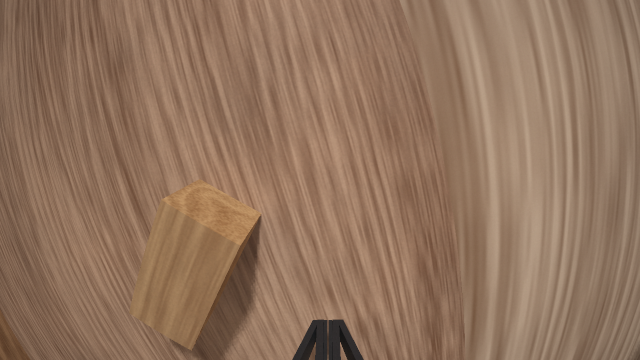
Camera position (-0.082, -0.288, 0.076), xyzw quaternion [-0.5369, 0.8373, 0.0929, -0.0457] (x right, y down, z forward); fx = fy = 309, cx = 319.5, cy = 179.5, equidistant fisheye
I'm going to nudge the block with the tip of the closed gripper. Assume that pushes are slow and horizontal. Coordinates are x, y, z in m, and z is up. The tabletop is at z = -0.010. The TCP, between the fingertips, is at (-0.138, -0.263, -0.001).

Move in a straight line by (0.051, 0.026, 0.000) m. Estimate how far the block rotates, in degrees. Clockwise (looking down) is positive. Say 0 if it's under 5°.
-60

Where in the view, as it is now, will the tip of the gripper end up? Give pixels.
(172, 215)

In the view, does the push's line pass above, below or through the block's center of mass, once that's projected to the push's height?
Above it

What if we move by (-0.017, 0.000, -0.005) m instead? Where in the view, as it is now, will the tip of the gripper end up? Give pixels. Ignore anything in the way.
(347, 350)

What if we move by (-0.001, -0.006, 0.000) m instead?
(349, 322)

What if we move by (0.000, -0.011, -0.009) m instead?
(359, 298)

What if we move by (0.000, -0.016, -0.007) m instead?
(373, 295)

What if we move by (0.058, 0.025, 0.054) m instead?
(9, 277)
